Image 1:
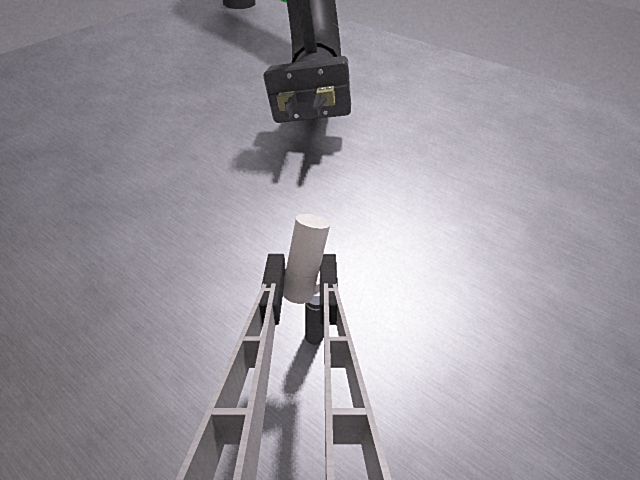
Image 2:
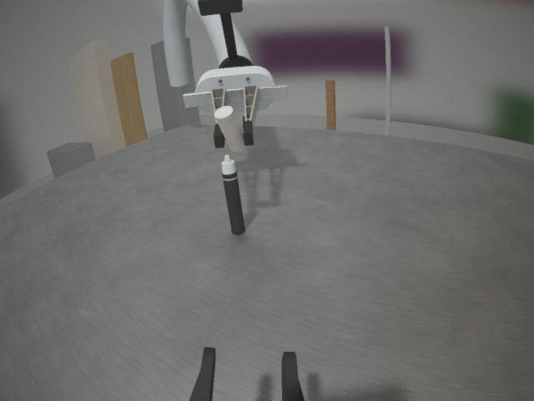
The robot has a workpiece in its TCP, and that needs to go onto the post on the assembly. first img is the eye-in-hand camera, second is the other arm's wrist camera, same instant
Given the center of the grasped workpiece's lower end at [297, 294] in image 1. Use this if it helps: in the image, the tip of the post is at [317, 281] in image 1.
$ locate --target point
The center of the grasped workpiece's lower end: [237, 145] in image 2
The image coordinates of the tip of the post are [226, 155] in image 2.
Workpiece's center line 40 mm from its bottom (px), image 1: [312, 225]
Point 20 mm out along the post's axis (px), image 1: [318, 261]
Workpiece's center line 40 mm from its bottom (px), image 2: [224, 114]
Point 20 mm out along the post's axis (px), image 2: [224, 134]
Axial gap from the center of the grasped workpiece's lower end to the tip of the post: 5.3 mm
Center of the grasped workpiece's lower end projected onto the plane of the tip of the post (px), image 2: [238, 150]
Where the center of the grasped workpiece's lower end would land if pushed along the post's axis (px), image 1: [297, 299]

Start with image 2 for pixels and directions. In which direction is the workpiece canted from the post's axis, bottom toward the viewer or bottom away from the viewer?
Away

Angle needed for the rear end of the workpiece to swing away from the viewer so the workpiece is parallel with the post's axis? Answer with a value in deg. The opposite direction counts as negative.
+28

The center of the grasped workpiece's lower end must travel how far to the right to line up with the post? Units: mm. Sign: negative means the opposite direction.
-11.5

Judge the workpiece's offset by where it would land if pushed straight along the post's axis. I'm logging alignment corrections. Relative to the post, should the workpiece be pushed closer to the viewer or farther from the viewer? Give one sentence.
It should be pushed closer to the viewer.

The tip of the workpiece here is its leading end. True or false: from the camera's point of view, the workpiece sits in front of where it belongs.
False

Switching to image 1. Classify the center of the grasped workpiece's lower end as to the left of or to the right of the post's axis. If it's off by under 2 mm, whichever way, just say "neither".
Left

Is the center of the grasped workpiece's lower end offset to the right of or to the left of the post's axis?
Left

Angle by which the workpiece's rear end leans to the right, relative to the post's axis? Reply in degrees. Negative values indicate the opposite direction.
+11
